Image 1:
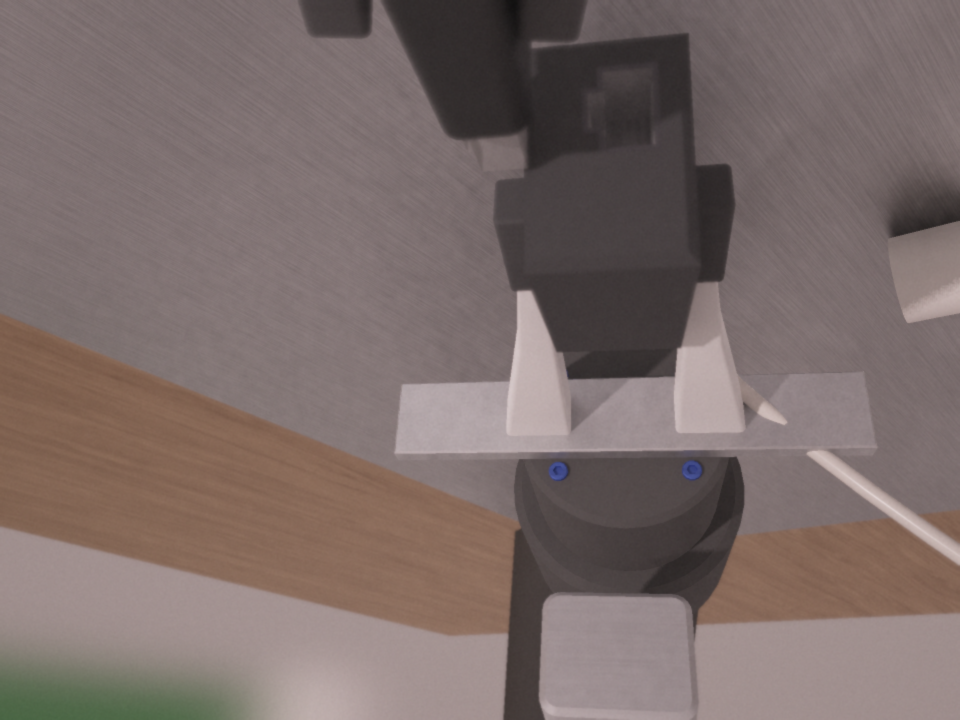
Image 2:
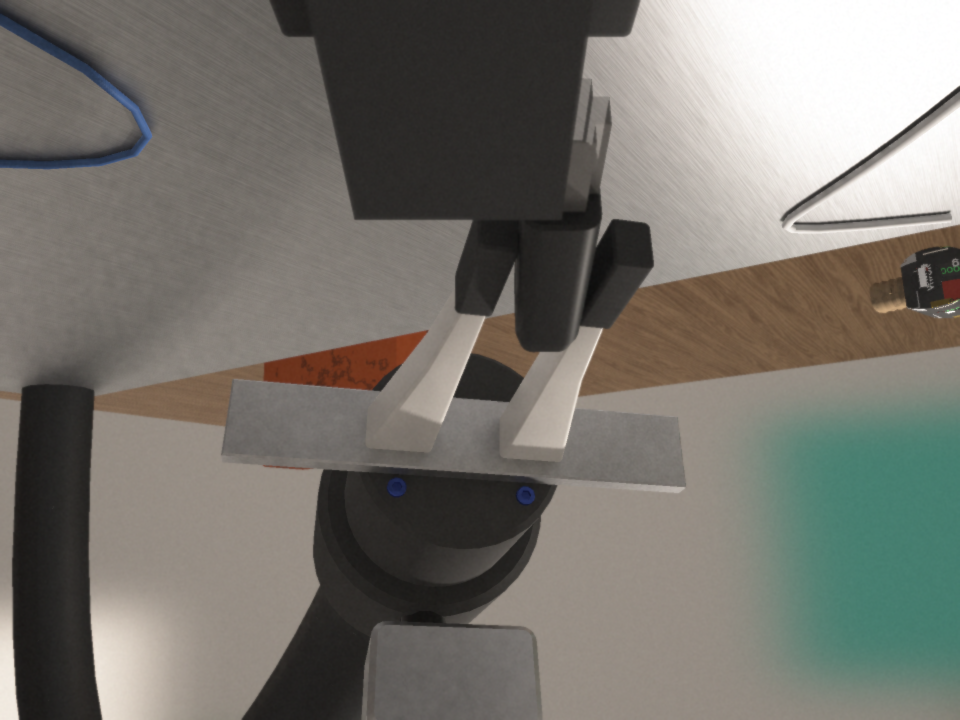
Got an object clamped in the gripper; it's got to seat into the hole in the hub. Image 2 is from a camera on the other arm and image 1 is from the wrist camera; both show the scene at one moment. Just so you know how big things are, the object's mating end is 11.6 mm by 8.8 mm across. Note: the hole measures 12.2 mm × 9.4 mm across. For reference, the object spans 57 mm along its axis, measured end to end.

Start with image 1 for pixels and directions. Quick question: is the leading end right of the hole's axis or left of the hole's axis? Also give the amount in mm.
18.2 mm left

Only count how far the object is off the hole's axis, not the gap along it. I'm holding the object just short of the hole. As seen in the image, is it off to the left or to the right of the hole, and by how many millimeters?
To the left, 18.2 mm

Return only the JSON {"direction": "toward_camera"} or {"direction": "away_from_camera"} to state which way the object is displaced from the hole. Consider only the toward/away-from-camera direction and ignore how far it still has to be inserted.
{"direction": "toward_camera"}

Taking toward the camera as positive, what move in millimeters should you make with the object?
-1.0 mm

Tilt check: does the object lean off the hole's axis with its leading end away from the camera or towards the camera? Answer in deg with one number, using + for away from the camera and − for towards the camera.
0
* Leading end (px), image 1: (505, 134)
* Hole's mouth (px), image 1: (628, 107)
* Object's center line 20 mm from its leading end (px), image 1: (479, 57)
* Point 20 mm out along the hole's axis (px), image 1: (627, 24)
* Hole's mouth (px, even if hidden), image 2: (436, 82)
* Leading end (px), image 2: (570, 109)
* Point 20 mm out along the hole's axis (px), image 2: (442, 178)
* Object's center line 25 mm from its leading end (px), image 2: (556, 221)
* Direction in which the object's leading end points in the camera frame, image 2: [-0.01, -0.46, -0.89]
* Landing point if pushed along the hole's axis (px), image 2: (571, 101)
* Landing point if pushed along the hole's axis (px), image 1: (506, 138)

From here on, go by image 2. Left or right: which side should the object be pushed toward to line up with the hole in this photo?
left

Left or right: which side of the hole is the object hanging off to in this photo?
right
